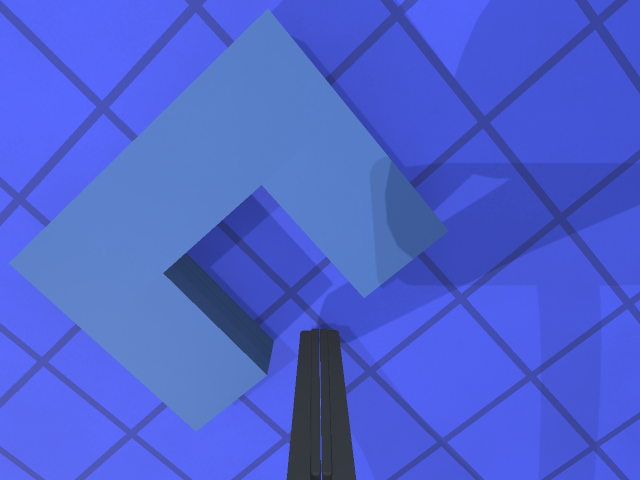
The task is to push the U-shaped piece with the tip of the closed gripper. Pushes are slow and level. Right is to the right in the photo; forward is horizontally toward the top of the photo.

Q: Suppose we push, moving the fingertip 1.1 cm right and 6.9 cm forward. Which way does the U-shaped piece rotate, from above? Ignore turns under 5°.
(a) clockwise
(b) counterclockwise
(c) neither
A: b
